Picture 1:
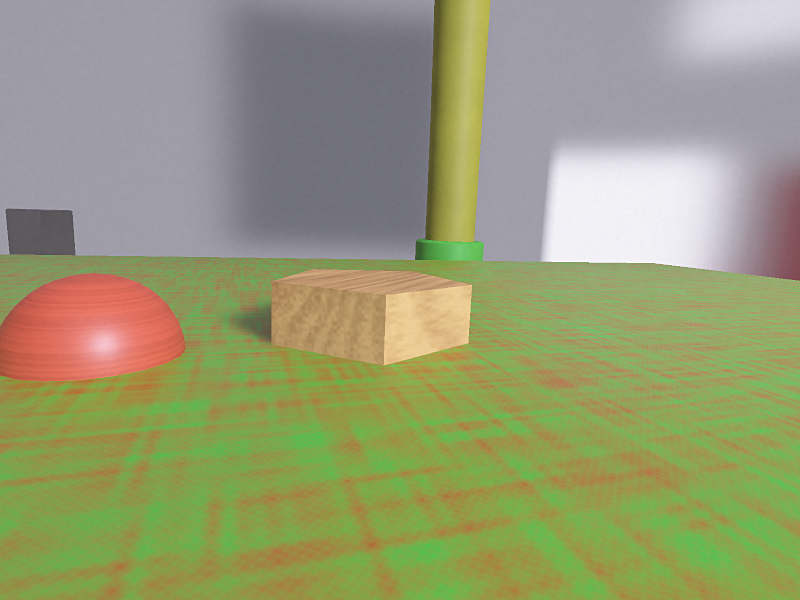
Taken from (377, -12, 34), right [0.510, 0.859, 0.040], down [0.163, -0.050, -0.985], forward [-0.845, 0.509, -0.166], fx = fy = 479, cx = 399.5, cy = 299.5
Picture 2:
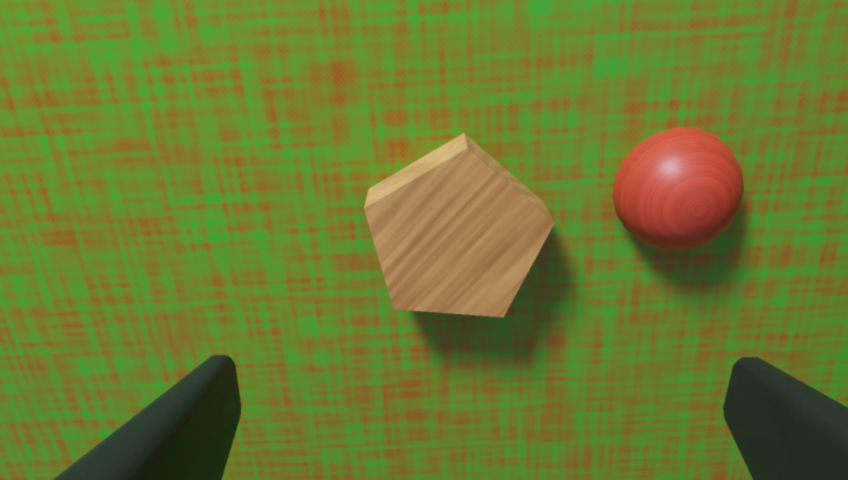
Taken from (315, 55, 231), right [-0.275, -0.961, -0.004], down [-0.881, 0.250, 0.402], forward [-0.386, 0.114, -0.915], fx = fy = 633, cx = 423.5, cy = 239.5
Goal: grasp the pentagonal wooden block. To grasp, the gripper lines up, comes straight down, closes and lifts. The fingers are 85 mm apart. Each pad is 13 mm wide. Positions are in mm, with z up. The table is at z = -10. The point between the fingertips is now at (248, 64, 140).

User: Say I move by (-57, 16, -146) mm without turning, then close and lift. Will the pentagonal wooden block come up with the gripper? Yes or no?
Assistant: Yes

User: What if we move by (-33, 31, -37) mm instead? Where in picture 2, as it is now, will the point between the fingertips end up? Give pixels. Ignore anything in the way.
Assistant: (383, 428)

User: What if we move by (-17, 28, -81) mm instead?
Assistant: (385, 289)

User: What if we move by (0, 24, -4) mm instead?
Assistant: (352, 402)
